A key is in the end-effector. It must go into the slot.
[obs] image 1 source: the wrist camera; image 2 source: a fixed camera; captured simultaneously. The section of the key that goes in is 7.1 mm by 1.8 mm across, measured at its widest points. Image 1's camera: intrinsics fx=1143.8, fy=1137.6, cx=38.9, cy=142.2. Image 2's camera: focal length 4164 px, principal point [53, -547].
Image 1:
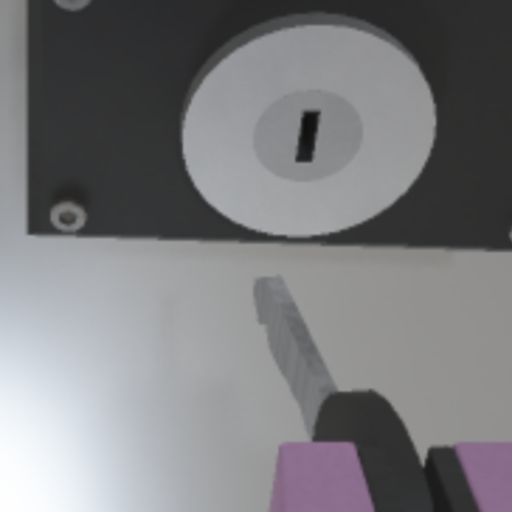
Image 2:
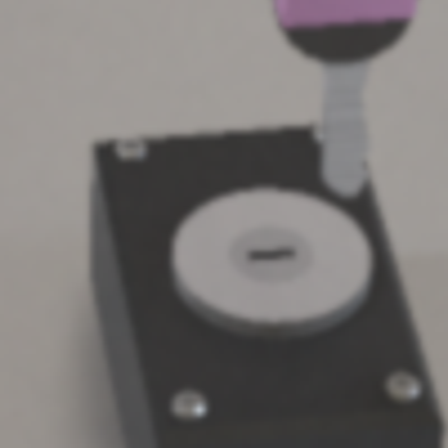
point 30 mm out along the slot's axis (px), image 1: [352, 295]
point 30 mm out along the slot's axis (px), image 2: [278, 100]
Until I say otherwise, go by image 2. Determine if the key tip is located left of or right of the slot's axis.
right
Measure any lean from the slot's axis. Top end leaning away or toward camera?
away
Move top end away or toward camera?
toward
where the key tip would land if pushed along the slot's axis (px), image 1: [246, 201]
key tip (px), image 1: [261, 285]
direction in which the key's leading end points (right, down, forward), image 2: [0.03, 0.94, 0.35]
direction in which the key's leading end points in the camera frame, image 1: [-0.12, -0.51, 0.85]
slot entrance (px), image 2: [271, 254]
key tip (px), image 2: [347, 192]
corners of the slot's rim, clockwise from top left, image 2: [246, 252], [294, 248], [296, 257], [249, 261]
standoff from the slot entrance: 16.6 mm
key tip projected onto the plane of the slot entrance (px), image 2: [342, 277]
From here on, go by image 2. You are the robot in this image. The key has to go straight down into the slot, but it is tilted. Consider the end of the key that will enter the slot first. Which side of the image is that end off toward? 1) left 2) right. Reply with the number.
2
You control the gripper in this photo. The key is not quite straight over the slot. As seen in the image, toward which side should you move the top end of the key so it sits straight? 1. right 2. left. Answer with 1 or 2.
1
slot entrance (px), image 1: [307, 136]
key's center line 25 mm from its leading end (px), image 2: [345, 43]
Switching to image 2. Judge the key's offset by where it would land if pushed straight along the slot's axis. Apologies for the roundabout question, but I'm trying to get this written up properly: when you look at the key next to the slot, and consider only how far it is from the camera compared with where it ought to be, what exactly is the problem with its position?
It's too close to the camera
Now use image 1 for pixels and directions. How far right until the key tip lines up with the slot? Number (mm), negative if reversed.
8.9
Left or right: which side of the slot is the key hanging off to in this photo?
left
